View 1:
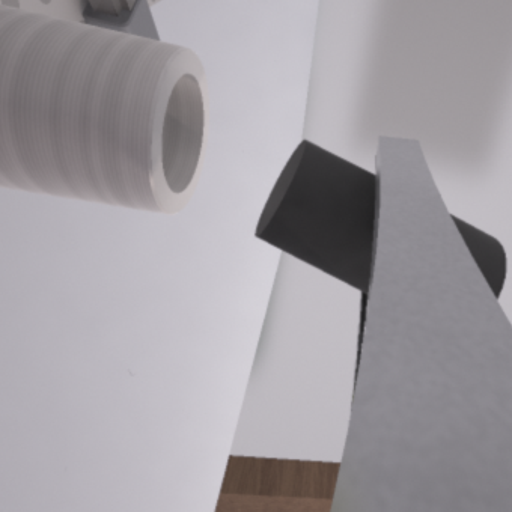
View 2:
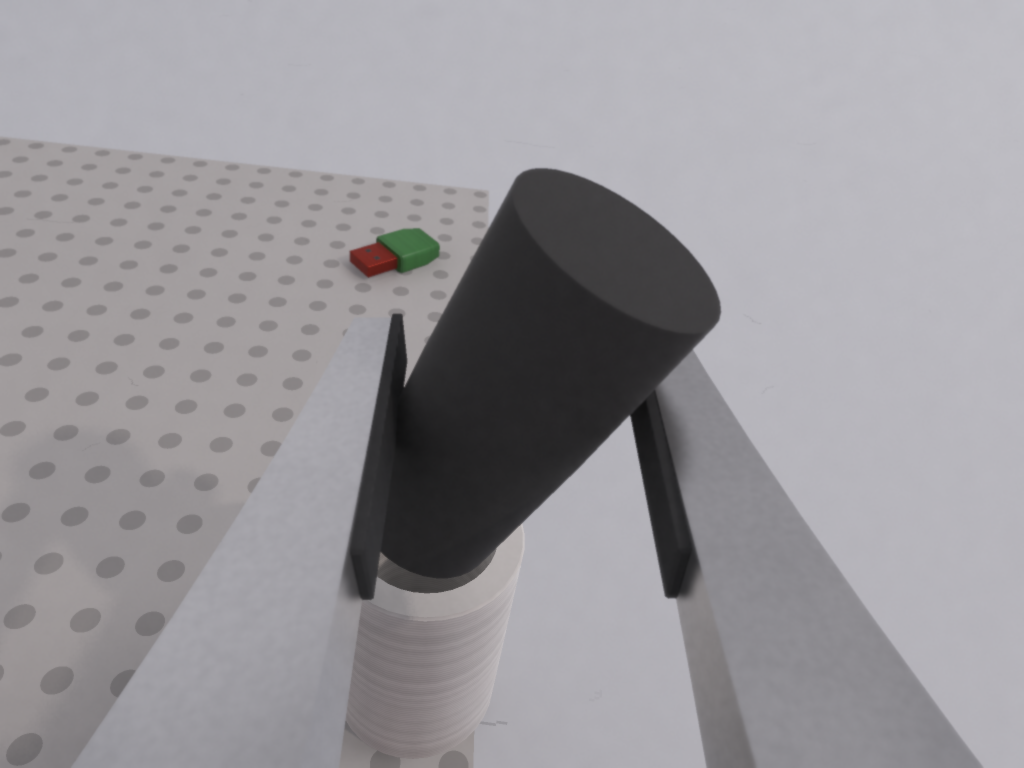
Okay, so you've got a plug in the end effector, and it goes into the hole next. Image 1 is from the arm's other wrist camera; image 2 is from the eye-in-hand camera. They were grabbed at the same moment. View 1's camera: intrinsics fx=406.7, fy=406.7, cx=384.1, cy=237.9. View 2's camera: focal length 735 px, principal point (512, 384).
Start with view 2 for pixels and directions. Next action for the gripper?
Swing the plug's back end 21.3 degrees left, pivoting on its leading end. Shift the plug 11.7 mm to the far side. Then slide it straight in.
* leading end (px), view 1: (279, 187)
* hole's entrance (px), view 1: (185, 135)
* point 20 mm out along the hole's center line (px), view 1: (291, 155)
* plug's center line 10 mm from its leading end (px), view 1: (328, 212)
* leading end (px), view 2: (426, 511)
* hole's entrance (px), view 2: (428, 531)
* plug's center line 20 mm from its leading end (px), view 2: (498, 412)
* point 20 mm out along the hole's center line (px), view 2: (435, 443)
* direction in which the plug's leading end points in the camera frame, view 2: [-0.48, 0.66, 0.58]
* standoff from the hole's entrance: 19.7 mm
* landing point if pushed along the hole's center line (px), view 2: (420, 595)
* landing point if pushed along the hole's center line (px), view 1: (161, 166)

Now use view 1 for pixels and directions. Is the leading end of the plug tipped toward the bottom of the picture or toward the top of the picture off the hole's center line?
up

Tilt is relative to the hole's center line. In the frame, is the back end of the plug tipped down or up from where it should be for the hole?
down
